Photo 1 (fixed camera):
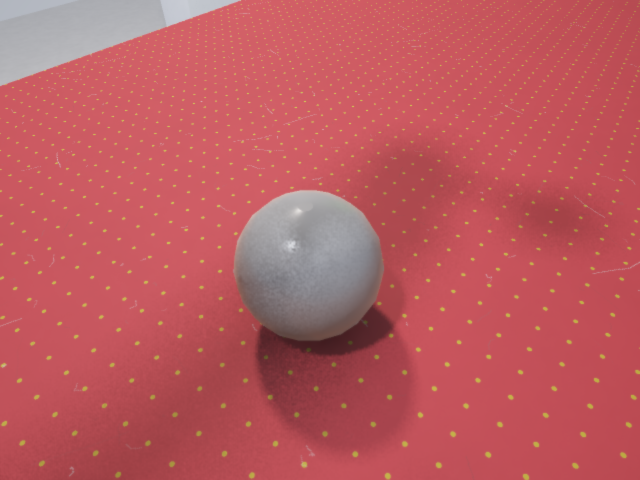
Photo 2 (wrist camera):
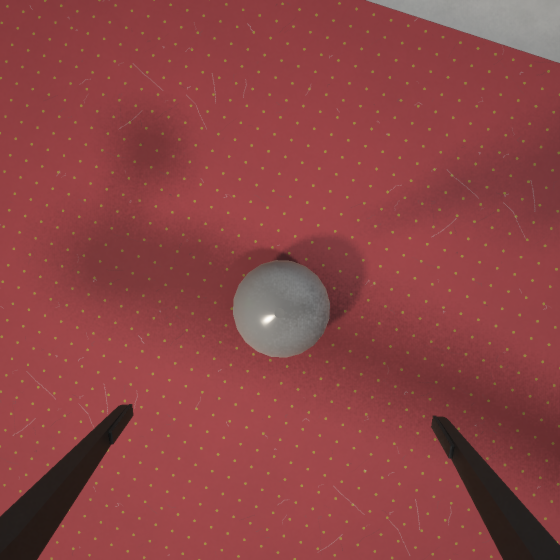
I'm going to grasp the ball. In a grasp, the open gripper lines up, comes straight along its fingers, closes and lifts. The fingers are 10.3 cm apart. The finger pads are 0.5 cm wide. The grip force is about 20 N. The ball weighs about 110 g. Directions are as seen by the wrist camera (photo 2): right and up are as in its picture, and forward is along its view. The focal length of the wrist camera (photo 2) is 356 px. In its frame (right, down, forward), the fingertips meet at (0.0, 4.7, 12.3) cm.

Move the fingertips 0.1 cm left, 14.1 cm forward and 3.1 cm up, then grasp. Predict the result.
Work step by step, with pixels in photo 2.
Open fingertips: (210, 298) and (349, 302)
Their height above the table: 3.0 cm
Way in: clear.
The fingers overlap it by 4.1 cm from their tips.
Width at the pads: 6.9 cm
Once gripped, the pads press on it head-on.
Weight: about 110 g
Center of mass: (281, 308)
The pads can hold that.
Answer: It's held firmly, and lifts cleanly.

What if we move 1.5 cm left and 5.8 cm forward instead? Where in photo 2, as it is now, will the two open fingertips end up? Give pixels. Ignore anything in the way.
(150, 368) and (351, 375)
